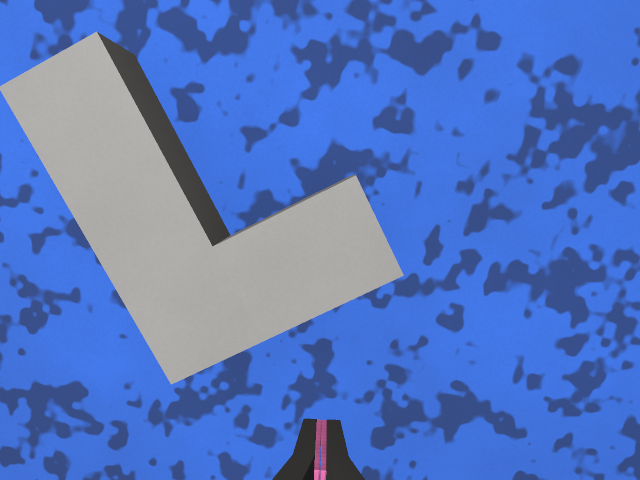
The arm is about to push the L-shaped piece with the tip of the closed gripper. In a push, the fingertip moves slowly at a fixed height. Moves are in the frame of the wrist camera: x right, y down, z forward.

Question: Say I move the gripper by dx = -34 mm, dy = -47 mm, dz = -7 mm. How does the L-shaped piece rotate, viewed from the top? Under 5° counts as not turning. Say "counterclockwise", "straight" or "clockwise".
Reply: clockwise

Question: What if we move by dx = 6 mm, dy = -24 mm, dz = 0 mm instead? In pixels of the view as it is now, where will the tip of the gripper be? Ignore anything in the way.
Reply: (338, 359)
